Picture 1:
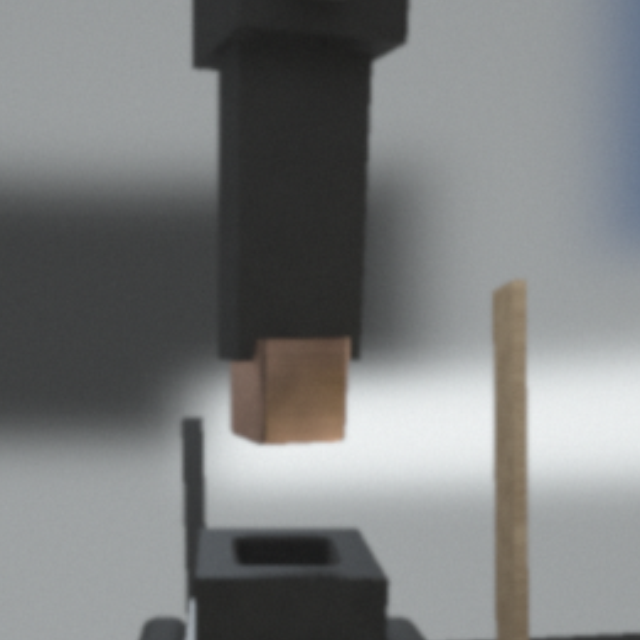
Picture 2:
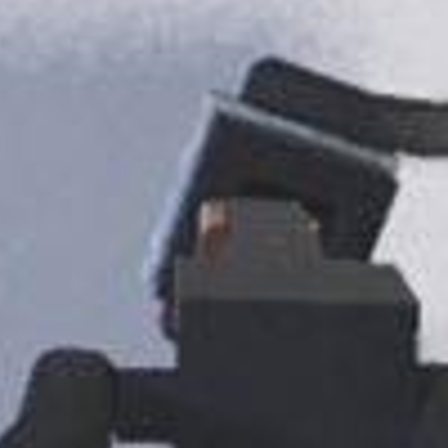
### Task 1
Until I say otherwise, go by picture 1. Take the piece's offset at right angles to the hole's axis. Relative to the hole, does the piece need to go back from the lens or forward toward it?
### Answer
Forward toward the lens, 4.5 mm.
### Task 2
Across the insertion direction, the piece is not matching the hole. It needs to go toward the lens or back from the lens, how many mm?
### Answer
Toward the lens, 4.5 mm.
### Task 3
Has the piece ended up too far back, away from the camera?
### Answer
Yes
